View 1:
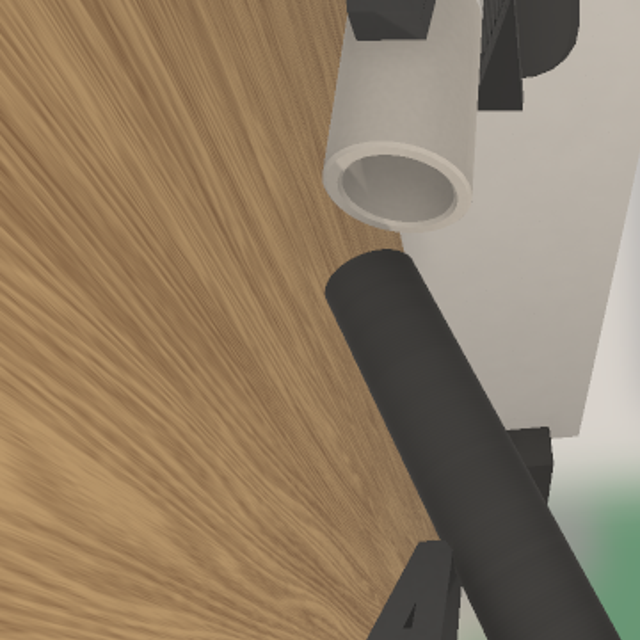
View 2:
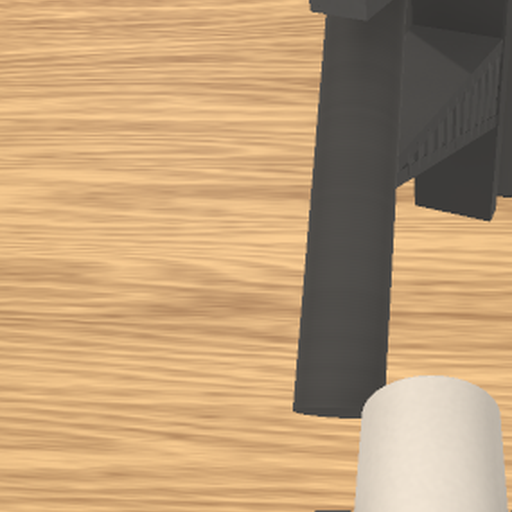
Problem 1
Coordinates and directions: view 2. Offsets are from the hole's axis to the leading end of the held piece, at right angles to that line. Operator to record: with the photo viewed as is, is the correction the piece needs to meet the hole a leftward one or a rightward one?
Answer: Rightward

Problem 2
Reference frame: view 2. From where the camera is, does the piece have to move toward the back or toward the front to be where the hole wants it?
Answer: front

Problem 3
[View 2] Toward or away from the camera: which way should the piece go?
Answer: Toward the camera

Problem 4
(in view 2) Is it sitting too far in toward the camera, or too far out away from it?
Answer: Too far out away from it

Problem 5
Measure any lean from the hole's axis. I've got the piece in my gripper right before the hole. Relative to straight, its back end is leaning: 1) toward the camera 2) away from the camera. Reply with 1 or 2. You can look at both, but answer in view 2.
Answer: 1

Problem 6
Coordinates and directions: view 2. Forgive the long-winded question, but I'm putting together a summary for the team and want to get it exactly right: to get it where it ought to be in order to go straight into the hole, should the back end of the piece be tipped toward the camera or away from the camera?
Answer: Away
